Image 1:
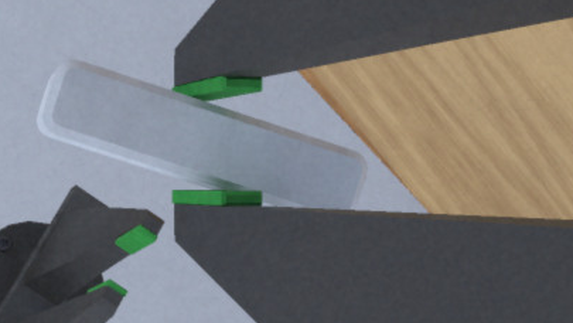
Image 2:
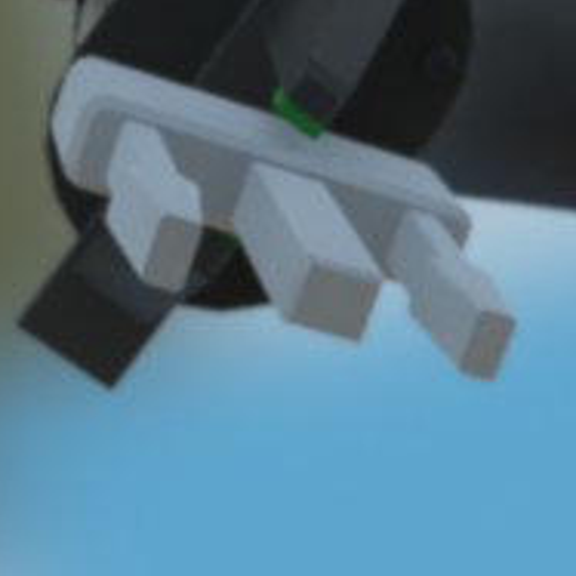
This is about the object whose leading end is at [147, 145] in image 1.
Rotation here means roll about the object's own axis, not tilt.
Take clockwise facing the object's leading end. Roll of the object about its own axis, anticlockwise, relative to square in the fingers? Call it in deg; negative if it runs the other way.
17.7
